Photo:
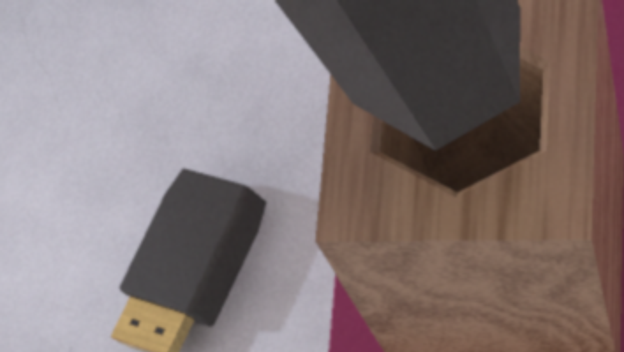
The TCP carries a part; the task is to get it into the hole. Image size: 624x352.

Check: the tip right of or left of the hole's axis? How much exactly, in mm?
0.7 mm left

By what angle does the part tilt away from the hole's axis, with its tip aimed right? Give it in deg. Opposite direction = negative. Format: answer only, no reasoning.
4

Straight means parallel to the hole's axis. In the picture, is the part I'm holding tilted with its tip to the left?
No

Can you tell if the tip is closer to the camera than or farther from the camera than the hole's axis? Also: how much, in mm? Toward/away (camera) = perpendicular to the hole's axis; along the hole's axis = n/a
0.7 mm farther

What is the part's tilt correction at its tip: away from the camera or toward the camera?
The tip needs 11° toward the camera.

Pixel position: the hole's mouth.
(460, 106)

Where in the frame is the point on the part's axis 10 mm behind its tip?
(420, 25)

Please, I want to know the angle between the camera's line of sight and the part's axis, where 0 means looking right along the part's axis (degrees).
26

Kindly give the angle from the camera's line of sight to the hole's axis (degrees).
34

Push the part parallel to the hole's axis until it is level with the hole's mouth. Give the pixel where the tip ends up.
(454, 103)
